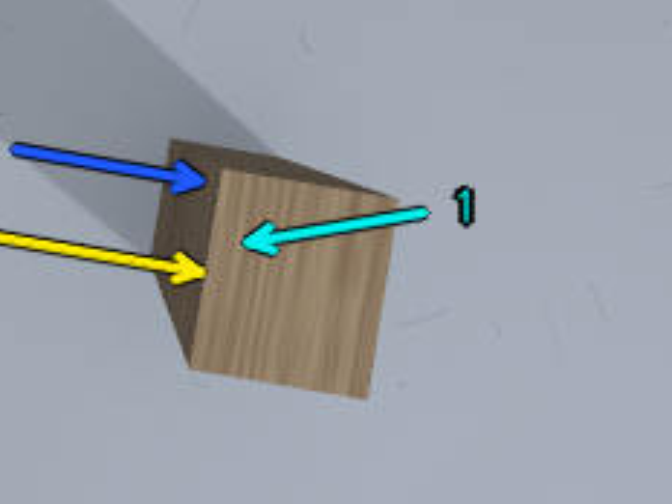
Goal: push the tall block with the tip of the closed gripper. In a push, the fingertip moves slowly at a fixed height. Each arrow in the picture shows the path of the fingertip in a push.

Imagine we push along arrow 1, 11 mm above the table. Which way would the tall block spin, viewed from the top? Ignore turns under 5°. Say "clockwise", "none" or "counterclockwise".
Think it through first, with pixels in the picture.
The push goes from (423, 212) to (248, 242).
In the picture, it goes mostly left.
The center of mass is at (245, 237). Projected to the push's height, it's at (220, 214).
The push's line passes below the center of mass.
Pushing left, below the center of mass, turns it clockwise.
Answer: clockwise
